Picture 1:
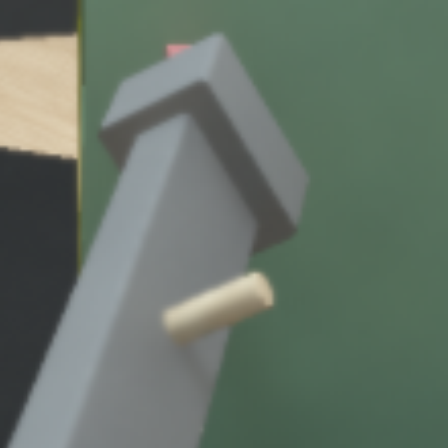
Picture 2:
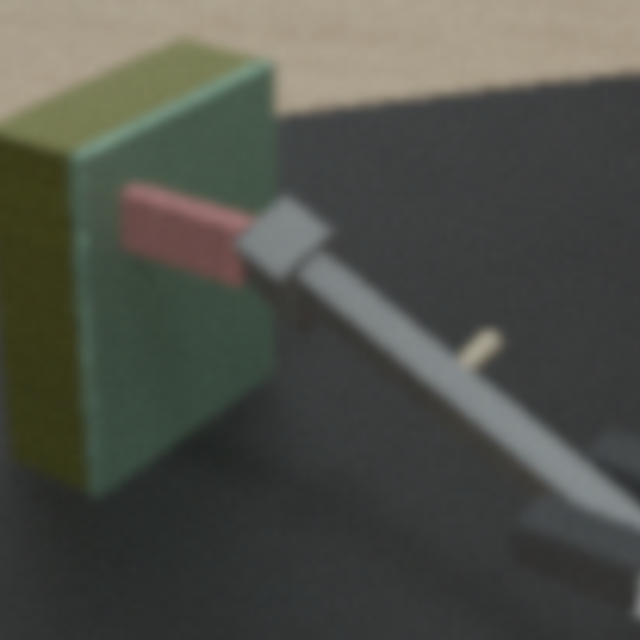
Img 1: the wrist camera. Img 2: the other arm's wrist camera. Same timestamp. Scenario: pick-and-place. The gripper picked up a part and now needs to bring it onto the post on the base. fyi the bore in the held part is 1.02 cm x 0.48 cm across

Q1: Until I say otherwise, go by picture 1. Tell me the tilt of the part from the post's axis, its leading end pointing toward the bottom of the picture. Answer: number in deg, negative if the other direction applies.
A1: -13
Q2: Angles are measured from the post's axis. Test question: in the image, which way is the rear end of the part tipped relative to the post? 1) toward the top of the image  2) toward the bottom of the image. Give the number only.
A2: 2
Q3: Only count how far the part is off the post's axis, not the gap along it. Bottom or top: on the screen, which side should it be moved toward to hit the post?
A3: bottom
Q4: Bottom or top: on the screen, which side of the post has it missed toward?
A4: top
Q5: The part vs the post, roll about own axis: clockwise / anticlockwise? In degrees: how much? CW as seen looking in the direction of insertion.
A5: 32° anticlockwise
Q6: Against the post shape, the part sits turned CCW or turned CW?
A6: CCW
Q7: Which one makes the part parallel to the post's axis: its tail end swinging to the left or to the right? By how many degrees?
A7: 13° right
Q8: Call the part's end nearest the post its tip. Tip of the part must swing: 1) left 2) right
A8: 1
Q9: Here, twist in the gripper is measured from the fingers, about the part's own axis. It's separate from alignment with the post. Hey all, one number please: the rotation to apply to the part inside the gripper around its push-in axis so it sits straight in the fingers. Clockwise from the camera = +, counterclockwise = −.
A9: 33°
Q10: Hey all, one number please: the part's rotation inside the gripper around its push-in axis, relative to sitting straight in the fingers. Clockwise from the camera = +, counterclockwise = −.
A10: -33°
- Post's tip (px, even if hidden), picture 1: (203, 141)
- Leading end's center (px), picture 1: (214, 132)
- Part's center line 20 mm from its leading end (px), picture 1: (179, 237)
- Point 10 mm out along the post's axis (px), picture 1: (212, 166)
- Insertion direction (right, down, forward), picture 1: [0.00, -0.35, 0.94]
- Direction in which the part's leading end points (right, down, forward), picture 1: [0.22, -0.54, 0.81]
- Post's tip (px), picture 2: (249, 253)
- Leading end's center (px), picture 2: (272, 248)
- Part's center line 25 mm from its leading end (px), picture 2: (387, 340)
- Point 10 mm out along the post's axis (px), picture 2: (304, 270)
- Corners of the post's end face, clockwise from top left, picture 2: (240, 229), (257, 219), (257, 276), (241, 287)
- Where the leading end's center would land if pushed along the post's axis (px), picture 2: (251, 241)
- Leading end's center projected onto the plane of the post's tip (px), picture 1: (211, 123)
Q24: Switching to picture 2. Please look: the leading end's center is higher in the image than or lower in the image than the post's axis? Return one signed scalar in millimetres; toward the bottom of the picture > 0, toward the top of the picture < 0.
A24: -2
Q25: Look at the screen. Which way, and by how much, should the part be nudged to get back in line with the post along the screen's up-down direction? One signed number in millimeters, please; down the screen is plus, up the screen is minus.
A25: +2 mm
